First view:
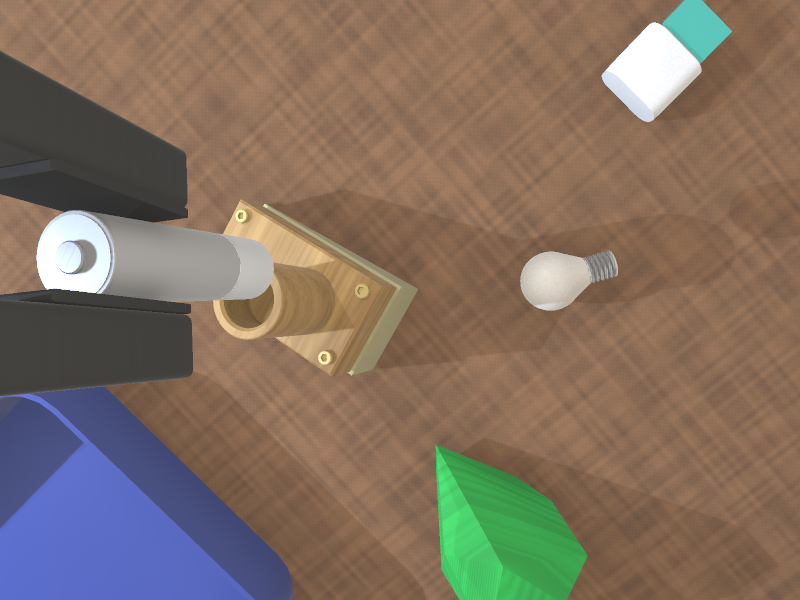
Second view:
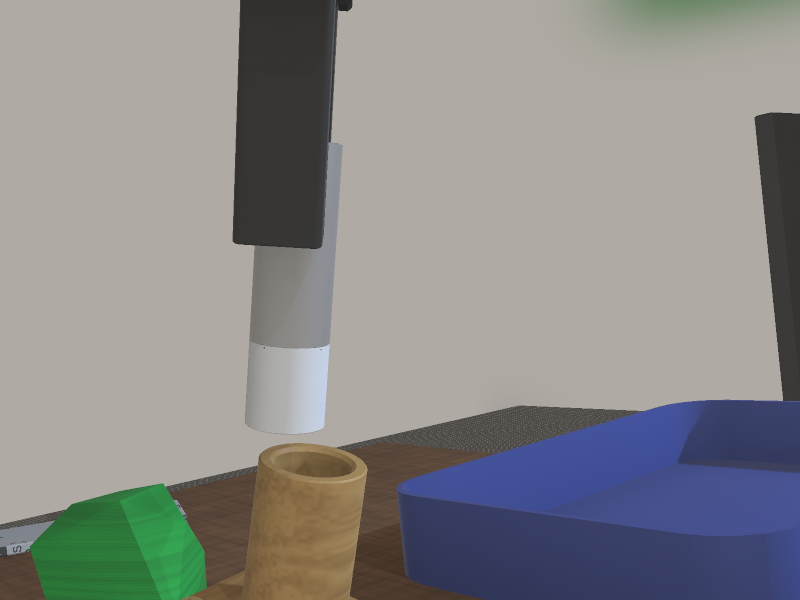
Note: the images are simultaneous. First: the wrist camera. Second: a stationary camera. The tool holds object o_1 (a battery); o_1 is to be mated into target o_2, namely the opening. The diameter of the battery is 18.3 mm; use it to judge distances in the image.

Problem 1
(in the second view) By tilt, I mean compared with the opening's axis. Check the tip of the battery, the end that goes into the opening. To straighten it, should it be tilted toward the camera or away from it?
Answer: Away from it
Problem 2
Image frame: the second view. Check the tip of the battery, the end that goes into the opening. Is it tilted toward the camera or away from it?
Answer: Toward the camera
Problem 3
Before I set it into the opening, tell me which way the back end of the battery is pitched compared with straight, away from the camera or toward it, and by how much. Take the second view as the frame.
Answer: Away from the camera by 2.7°
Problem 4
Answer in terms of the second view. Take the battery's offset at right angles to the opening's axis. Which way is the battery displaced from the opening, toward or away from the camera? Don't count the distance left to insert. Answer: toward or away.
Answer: toward
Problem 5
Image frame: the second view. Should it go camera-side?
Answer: No.
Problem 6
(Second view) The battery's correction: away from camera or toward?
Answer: Away from the camera.
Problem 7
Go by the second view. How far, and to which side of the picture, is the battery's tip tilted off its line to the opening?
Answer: 3.6° to the right
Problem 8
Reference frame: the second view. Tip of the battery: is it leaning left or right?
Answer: Right.
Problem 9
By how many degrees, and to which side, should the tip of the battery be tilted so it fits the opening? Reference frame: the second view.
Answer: 3.6° to the left
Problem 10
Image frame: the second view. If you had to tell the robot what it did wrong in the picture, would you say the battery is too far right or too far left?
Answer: I'd say it's too far left.
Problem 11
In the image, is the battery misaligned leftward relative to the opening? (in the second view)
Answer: Yes
